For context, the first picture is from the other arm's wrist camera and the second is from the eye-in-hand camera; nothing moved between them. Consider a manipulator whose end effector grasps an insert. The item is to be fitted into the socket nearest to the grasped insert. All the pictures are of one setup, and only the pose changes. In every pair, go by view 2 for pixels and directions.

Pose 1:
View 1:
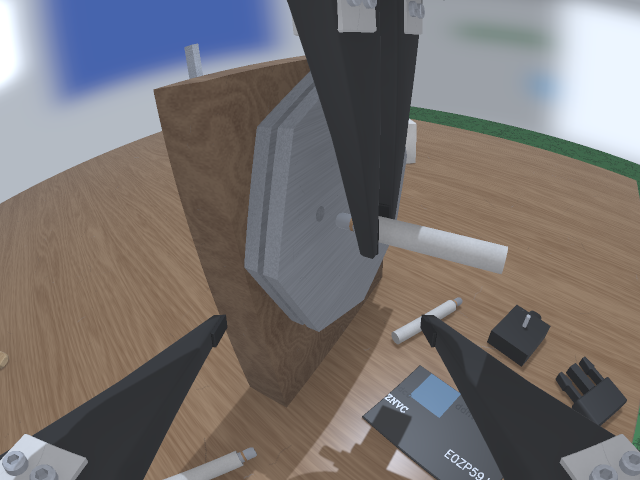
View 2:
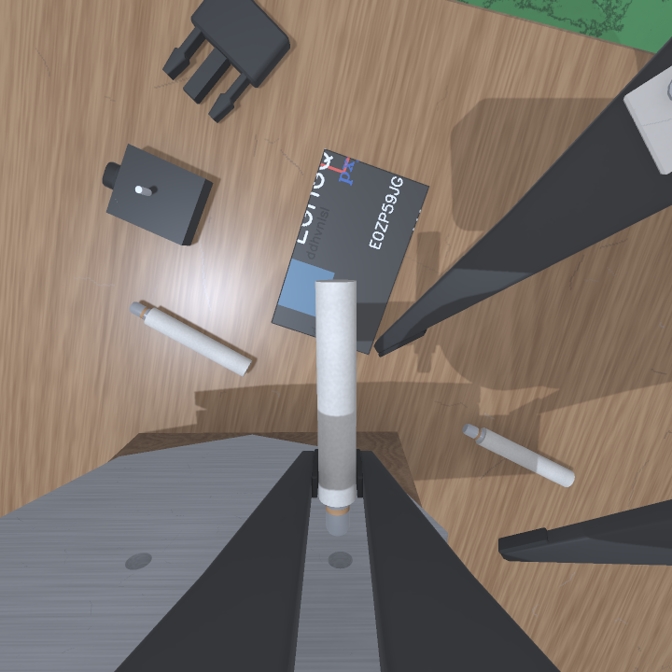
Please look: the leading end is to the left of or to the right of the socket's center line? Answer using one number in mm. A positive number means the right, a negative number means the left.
-0.6

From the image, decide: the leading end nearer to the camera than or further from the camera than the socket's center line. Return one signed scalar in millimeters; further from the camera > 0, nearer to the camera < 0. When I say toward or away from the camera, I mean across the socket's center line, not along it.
1.0

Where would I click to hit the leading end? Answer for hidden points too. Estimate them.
(337, 530)

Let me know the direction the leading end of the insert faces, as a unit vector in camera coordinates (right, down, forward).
[0.01, 0.98, 0.21]

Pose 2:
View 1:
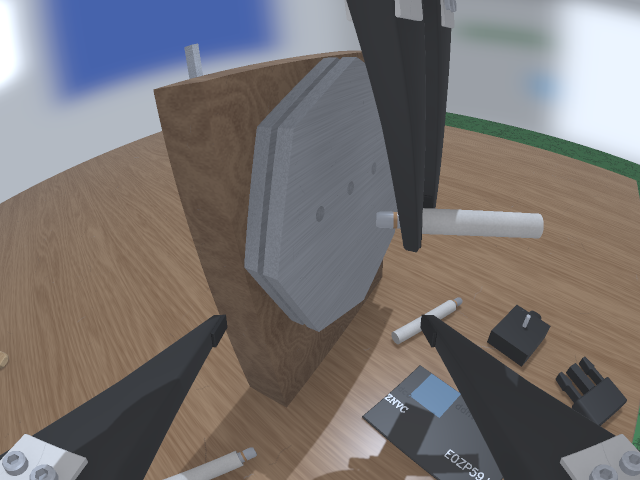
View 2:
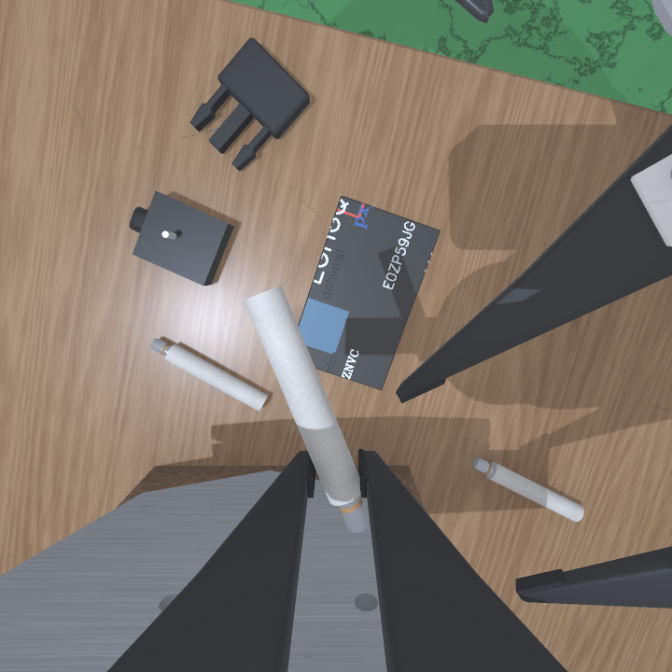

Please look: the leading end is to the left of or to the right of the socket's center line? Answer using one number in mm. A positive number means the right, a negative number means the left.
-1.7

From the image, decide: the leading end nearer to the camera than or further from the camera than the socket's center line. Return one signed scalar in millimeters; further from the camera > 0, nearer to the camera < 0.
-2.1

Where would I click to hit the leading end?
(360, 526)

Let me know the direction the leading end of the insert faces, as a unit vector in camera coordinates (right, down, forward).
[0.37, 0.92, 0.15]

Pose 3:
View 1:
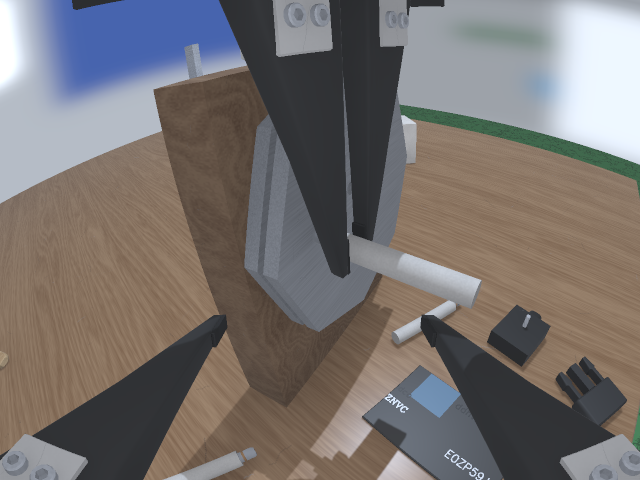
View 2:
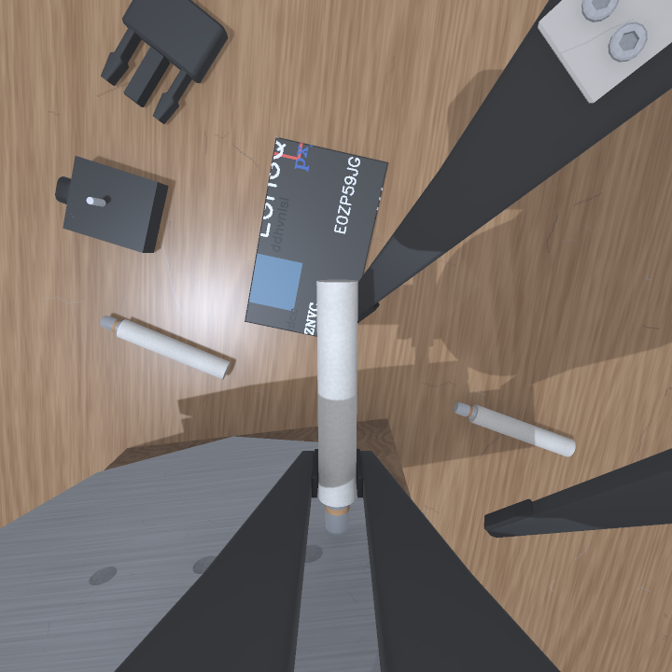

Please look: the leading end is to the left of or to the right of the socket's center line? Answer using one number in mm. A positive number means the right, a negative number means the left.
7.3

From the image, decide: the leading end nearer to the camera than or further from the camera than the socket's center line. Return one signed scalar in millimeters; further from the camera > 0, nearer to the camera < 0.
4.2

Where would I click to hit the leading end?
(337, 530)

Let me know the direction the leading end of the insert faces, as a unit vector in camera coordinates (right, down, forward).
[0.00, 0.98, 0.21]
